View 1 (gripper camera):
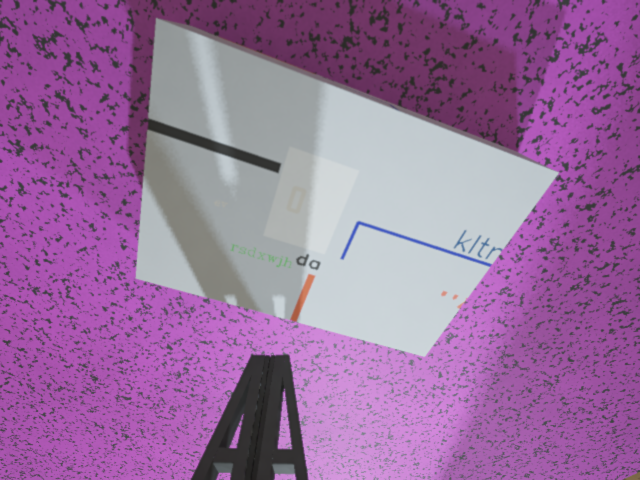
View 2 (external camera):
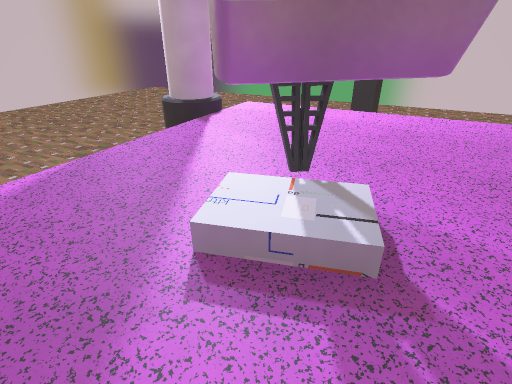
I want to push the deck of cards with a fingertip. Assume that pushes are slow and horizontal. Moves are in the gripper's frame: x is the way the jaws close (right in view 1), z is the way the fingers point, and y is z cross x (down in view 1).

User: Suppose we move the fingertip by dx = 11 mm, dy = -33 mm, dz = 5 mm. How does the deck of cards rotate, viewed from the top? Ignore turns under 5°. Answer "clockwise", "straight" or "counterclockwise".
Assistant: straight

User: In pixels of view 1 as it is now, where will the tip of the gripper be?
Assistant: (300, 276)

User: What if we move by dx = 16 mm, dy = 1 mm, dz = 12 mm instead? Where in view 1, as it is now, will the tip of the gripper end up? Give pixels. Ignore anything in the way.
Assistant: (320, 330)
